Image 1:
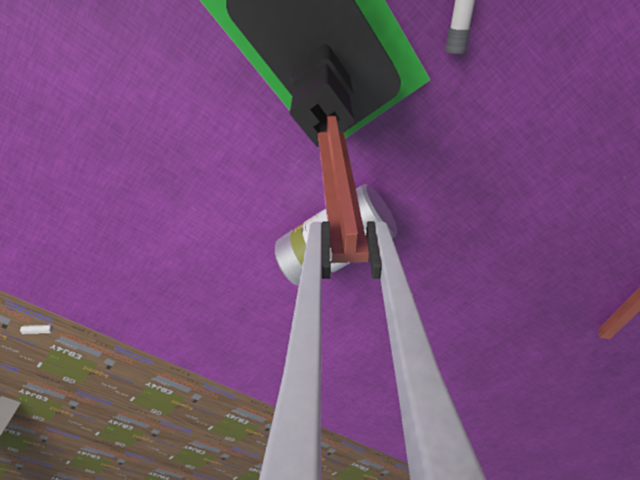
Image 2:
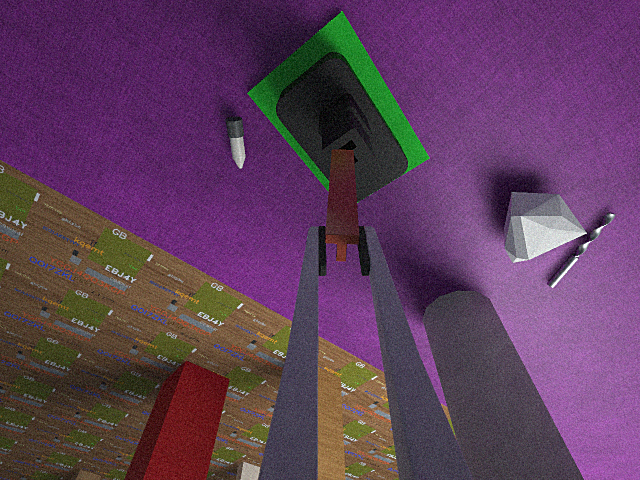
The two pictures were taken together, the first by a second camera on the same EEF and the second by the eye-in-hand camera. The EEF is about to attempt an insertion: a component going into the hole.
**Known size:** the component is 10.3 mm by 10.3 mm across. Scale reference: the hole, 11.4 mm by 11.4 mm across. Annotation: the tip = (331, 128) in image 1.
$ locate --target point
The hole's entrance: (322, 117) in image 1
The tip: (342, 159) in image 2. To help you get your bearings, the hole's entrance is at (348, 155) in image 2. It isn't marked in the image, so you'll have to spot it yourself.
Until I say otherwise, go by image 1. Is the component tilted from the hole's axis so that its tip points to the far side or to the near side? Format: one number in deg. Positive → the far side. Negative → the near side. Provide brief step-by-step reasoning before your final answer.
If it were straight, the component would be seen about 23° from end-on
It's seen about 25° from end-on
Its tail end leans 25 - 23 = 2° to the far side, so its tip points to the near side
Answer: -2

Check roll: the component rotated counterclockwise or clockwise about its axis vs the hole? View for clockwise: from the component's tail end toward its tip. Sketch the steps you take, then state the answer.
Across its tip, its midline runs from (318, 128) to (344, 128)
Matched to the hole, that would run from (321, 135) to (341, 121)
So it's rolled about 37° clockwise
Answer: Clockwise

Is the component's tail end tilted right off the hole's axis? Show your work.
Tip at (331, 128)
50 mm back along its center line: (342, 198)
If it were straight, that would be at (335, 193)
The difference has a component of 7.3 px right
At about 3.24 px/mm, that's 7.3 / 3.24 = 2.3 mm
Its tail end leans asin(2.3 / 50) = 3° that way, so its tip points left
Answer: Yes

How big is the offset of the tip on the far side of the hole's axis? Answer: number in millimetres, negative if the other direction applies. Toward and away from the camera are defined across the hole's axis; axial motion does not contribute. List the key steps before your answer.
Image 1: tip at (331, 128), hole at (322, 117)
Image 2: tip at (342, 159), hole at (348, 155)
Let g be the gap along the axis, d the offset away from image 1's camera, and s the offset to the right in image 1
s ≈ 3.6 mm
In image 1 it looks 4.5 mm out along the axis: 0.36 g + 0.93 d - 0.03 s = 4.5
In image 2 it looks 1.8 mm out along the axis: 0.39 g - 0.91 d - 0.13 s = 1.8
Solving: g = 9.1 mm, d = 1.4 mm
Answer: 1.4
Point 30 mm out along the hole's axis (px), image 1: (322, 148)
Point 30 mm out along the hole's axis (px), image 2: (352, 182)
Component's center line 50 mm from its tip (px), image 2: (341, 210)
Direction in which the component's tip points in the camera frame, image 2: [0.06, -0.56, 0.83]
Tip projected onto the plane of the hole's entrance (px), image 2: (341, 152)
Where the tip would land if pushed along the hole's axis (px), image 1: (330, 120)

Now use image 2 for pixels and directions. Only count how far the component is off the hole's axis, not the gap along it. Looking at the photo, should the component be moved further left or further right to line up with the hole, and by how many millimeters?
Further right, 3.4 mm

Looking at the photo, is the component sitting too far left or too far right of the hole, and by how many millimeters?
Too far left, 3.4 mm
